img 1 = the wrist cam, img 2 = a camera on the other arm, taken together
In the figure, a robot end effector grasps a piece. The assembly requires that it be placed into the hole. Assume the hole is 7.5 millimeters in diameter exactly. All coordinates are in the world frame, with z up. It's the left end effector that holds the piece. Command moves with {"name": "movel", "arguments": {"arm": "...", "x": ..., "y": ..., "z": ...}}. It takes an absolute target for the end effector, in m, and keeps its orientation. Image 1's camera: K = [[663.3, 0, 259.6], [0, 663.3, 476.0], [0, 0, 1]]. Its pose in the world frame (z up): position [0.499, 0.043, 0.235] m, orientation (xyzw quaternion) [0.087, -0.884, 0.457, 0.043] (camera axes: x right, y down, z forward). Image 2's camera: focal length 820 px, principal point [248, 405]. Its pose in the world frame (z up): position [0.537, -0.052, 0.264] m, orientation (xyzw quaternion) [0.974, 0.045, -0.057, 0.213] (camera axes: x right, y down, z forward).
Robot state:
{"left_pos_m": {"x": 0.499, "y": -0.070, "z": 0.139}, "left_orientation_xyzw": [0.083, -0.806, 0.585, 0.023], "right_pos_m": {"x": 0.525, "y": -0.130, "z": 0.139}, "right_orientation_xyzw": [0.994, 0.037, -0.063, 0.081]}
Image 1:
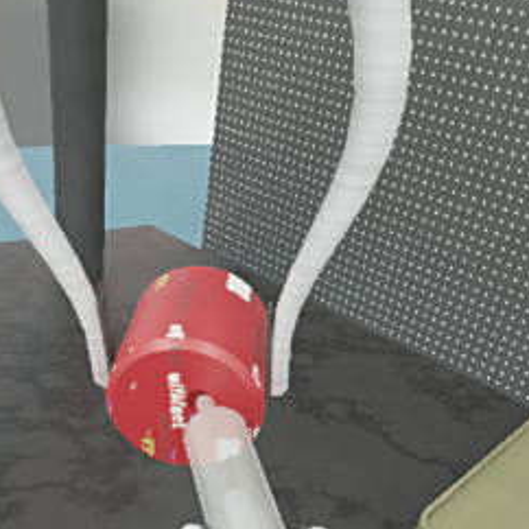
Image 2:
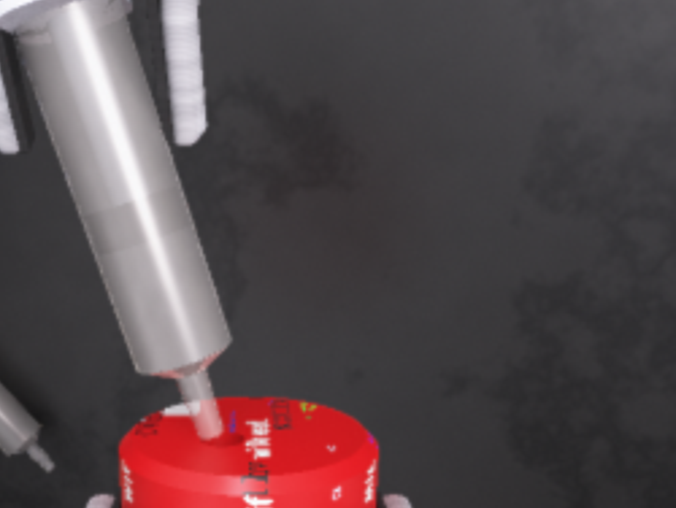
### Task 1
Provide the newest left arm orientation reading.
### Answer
[0.083, -0.806, 0.585, 0.023]

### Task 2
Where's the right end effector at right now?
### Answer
{"x": 0.525, "y": -0.130, "z": 0.139}

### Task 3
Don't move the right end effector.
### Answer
{"name": "movel", "arguments": {"arm": "right", "x": 0.525, "y": -0.130, "z": 0.139}}
